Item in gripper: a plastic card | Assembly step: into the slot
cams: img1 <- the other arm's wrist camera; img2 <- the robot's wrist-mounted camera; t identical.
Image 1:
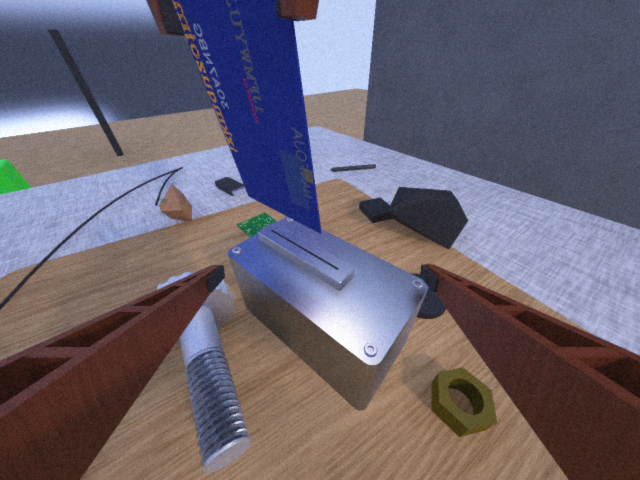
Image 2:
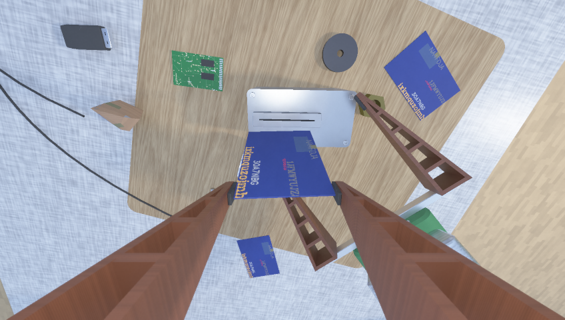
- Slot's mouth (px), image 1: (301, 247)
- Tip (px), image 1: (281, 213)
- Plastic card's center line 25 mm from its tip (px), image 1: (269, 171)
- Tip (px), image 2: (279, 131)
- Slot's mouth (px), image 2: (287, 120)
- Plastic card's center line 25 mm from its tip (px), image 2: (280, 144)
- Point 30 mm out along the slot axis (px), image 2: (288, 127)
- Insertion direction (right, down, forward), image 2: [-0.01, -0.37, 0.93]
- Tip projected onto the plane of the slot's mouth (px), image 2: (279, 125)
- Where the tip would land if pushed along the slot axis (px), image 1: (286, 247)
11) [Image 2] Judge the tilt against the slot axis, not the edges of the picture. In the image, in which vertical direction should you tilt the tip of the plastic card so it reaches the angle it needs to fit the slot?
Down
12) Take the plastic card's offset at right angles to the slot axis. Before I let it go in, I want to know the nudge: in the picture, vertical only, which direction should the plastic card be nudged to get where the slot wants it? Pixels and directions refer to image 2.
Up
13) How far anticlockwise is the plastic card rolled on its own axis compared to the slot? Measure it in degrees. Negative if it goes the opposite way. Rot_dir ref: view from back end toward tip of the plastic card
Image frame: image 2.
1
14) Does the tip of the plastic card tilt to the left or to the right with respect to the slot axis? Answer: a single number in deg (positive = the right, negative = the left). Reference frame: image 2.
-2
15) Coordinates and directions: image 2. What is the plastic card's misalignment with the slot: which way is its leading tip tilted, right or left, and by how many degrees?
Left, 2 degrees
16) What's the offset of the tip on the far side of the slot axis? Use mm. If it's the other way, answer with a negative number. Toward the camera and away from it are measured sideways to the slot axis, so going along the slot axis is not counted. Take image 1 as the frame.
2
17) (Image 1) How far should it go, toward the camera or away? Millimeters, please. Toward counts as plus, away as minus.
+2 mm
